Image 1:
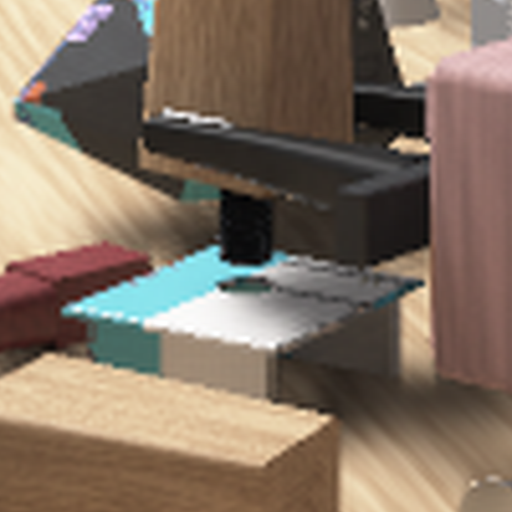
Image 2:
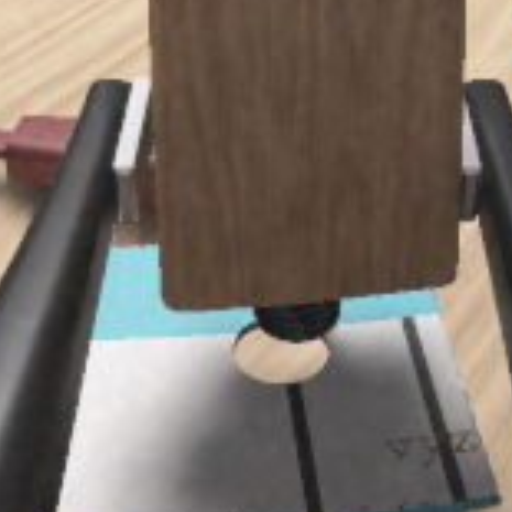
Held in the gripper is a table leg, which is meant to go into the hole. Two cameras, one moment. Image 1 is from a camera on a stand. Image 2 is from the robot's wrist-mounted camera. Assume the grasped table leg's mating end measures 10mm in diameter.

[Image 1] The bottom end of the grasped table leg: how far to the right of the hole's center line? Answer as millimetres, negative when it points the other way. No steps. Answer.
-0.2
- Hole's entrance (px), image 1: x=247, y=285
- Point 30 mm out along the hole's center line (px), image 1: x=243, y=118
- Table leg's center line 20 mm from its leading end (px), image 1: x=248, y=149

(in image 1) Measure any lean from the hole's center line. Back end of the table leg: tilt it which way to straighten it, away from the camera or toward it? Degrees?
Away from the camera, 3.2°

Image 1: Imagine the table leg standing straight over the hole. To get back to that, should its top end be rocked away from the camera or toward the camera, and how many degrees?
Away from the camera, 3.2 degrees.
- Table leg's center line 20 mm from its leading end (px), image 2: x=295, y=182
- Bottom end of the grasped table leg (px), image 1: x=245, y=258
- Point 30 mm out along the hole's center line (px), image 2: x=278, y=136
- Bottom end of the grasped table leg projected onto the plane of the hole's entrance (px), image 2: x=296, y=336

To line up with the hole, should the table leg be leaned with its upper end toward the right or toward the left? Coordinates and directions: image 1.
Its upper end should be leaned toward the left.

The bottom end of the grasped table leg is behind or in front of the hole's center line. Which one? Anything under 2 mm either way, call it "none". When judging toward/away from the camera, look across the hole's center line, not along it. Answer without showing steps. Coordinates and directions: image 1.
Behind

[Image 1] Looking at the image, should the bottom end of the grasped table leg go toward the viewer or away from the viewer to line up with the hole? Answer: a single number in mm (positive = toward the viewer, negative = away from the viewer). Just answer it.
2.6
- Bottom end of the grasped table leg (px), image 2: x=296, y=311
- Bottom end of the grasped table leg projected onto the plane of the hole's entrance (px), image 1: x=246, y=281
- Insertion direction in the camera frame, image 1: [-0.02, 0.97, 0.25]
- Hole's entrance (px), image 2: x=280, y=348

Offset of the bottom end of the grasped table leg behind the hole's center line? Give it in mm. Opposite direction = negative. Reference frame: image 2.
1.8

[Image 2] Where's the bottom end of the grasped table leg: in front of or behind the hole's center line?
Behind

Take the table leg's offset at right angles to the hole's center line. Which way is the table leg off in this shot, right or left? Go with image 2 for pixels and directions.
It's off to the right.

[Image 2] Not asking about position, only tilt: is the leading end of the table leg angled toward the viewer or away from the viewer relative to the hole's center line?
Away

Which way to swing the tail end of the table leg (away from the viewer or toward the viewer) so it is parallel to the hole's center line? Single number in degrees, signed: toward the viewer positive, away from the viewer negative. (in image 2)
-4.3
